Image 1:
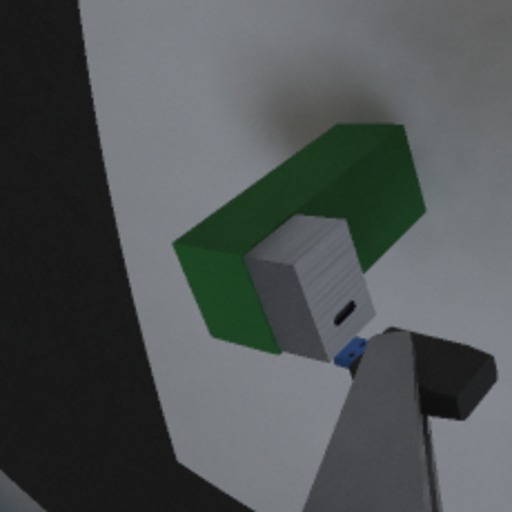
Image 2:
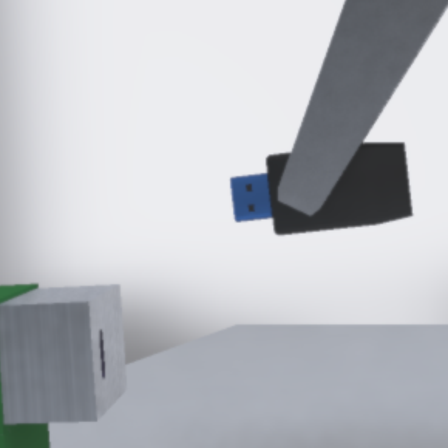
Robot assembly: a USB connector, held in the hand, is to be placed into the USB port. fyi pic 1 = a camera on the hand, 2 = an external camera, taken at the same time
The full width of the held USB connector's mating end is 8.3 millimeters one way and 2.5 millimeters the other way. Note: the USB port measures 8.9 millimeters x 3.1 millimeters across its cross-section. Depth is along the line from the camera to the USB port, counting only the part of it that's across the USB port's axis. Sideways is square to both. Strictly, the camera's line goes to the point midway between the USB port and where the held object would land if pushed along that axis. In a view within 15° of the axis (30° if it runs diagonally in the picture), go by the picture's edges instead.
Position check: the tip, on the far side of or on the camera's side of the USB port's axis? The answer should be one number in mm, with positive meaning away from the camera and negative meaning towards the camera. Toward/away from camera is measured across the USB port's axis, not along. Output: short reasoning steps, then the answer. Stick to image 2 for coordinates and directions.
Image 2: tip at x=232, y=199, USB port at x=102, y=354
Image 1: tip at x=346, y=350, USB port at x=345, y=313
Let g be the gap along the axis, d the offset away from image 2's camera, and s the offset downward in image 2
s ≈ -26.3 mm
In image 2 it looks 24.6 mm out along the axis: 0.98 g + 0.21 d + 0.01 s = 24.6
In image 1 it looks 7.4 mm across the axis (down is positive): -0.8 d - 0.6 s = 7.4
Solving: g = 23.1 mm, d = 10.5 mm
Answer: 10.5
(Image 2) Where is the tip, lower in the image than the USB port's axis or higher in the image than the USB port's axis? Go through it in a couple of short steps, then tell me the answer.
Tip at x=232, y=199, USB port at x=102, y=354
Gap along the axis ≈ 23.3 mm
Pushed straight in, it lands at x=106, y=208
Its miss has a component of 145.6 px up in the image
Scale that way ≈ 5.54 px/mm
Offset = 145.6 / 5.54 = 26.3 mm
Answer: higher
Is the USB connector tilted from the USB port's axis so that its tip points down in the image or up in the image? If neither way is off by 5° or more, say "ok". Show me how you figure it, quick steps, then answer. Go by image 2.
Tip at x=232, y=199
30 mm back along its center line: x=402, y=179
If it were straight, that would be at x=403, y=189
The difference has a component of 8.9 px up in the image
At about 5.7 px/mm, that's 8.9 / 5.7 = 1.6 mm
Its rear end leans asin(1.6 / 30) = 3° that way, so its tip points down in the image
Answer: ok
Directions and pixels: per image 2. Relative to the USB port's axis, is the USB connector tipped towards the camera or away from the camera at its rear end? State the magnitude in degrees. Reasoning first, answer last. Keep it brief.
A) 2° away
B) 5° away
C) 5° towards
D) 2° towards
If it were straight, the USB connector would be seen about 85° from end-on
It's seen about 83° from end-on
Its rear end leans 85 - 83 = 2° towards the camera, so its tip points away from the camera
Answer: D
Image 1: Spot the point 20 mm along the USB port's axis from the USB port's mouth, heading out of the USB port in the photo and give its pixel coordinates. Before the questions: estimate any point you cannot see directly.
x=412, y=325
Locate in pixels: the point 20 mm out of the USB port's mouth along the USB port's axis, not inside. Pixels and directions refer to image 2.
x=215, y=349
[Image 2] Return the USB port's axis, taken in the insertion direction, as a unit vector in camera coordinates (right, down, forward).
[-0.98, 0.06, 0.21]
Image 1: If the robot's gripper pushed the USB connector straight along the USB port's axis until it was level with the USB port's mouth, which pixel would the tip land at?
x=262, y=331
